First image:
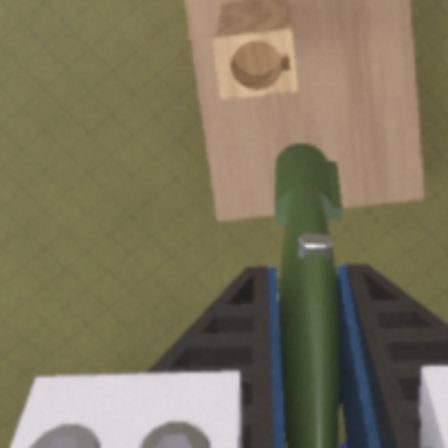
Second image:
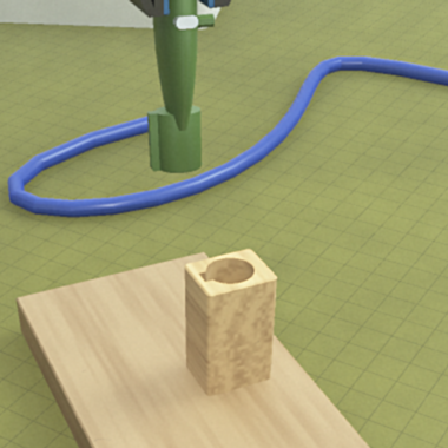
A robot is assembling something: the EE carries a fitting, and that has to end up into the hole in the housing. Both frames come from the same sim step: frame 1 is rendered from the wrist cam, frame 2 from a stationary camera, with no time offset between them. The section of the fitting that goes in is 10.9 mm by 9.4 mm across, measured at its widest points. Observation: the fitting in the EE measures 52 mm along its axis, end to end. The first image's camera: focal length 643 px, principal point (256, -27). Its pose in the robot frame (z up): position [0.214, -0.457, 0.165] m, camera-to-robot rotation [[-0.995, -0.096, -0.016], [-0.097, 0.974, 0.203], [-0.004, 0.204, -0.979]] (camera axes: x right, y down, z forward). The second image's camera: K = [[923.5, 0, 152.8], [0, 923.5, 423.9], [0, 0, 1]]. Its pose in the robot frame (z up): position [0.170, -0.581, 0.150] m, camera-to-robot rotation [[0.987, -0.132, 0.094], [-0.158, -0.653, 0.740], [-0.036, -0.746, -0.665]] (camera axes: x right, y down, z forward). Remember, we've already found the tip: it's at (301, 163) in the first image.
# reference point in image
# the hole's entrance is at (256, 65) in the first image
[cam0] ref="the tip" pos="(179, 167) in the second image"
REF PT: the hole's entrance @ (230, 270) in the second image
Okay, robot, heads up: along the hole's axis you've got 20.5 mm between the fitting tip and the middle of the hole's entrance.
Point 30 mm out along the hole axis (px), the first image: (255, 130)
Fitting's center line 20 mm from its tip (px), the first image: (305, 251)
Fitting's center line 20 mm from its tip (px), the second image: (176, 67)
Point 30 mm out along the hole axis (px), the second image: (233, 140)
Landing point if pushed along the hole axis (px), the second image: (181, 251)
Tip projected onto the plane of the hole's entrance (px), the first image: (295, 115)
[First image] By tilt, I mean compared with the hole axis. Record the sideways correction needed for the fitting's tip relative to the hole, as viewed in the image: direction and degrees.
Left, 2.6°
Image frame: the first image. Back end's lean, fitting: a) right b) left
b
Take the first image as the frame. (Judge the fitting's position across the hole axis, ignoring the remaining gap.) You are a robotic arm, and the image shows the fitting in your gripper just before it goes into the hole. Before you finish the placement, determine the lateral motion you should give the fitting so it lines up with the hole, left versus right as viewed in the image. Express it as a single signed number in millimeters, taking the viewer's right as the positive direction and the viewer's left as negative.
-7.3 mm
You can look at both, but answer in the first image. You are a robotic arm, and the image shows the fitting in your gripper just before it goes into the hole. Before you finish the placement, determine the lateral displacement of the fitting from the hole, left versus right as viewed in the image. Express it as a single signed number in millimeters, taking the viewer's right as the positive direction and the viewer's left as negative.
+7.3 mm
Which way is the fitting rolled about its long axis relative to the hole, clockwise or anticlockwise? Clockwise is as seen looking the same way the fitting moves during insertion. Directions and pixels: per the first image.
Clockwise
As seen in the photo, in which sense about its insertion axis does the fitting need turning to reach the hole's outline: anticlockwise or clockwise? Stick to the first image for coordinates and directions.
anticlockwise
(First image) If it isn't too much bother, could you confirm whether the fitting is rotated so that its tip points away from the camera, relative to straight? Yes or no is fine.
No
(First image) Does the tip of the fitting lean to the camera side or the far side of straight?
It leans to the camera side, by 10.4°.
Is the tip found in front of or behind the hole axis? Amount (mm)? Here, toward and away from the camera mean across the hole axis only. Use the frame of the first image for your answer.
Behind, 11.3 mm
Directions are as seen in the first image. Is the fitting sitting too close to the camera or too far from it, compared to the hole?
Too far
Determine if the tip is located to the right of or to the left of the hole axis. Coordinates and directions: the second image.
Left
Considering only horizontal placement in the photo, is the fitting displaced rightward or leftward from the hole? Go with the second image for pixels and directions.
It's displaced leftward.
